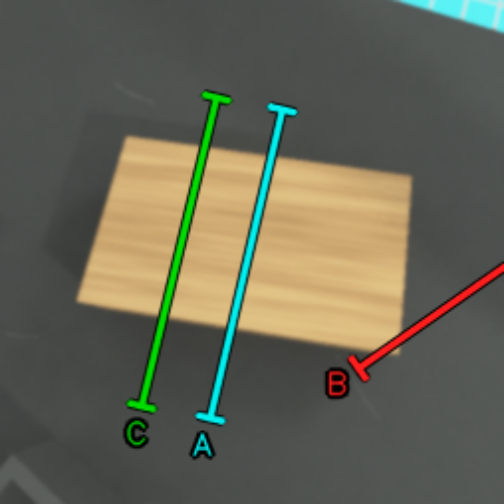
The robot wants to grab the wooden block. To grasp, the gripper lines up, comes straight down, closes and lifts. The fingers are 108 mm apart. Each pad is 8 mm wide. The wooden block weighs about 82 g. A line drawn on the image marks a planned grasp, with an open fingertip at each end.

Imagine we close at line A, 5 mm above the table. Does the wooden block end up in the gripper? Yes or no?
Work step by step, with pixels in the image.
Open fingertips: (210, 418) and (282, 109)
Way in: clear.
The fingers overlap it by 22 mm from their tips.
Width at the pads: 52 mm
Once gripped, the pads press on it head-on.
Weight: about 82 g
Center of mass: (254, 245), 3 mm horizontally from the middle of where it's gripped
The pads can hold that.
Answer: Yes
